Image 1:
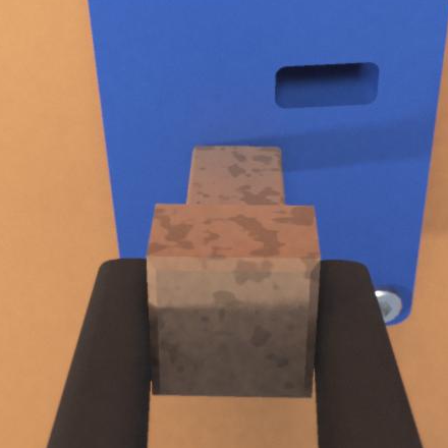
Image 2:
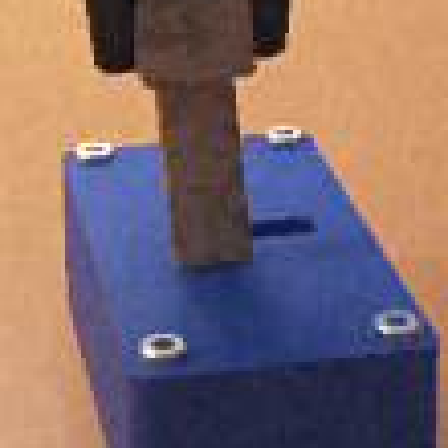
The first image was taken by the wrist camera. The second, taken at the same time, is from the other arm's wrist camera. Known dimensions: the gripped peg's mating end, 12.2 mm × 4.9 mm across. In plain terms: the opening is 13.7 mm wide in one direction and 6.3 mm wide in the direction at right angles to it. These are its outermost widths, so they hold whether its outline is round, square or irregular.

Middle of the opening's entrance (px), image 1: (326, 85)
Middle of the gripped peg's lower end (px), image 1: (236, 162)
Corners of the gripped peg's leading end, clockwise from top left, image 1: (192, 145), (281, 146), (280, 179), (193, 178)
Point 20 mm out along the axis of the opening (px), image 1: (347, 170)
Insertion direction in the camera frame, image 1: [-0.03, -0.65, 0.76]
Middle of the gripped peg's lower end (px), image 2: (212, 258)
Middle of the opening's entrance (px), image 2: (273, 228)
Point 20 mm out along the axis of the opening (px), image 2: (273, 113)
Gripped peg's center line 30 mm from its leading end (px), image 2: (192, 70)
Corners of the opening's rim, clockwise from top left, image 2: (228, 224), (309, 216), (319, 232), (236, 240)
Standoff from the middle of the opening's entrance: 0.0009 m
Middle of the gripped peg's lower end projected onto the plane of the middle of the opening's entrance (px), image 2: (212, 264)
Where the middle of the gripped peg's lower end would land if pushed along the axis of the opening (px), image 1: (236, 158)

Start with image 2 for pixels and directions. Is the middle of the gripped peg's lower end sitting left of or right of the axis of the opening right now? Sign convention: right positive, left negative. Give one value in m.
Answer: -0.0098

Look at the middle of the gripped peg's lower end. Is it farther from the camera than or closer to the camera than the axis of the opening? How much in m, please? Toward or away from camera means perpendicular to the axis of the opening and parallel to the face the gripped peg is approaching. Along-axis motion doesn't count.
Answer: Closer, 0.0131 m

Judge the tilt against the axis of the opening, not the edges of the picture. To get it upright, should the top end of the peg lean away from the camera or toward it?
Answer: toward

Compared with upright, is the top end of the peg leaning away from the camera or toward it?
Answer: away

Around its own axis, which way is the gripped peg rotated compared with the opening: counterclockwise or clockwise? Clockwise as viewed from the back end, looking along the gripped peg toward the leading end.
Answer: Clockwise

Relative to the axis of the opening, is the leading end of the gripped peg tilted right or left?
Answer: Right

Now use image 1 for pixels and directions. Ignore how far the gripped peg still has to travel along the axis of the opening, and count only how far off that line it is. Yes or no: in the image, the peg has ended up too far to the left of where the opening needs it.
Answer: Yes

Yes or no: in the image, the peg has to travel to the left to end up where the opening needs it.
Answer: No
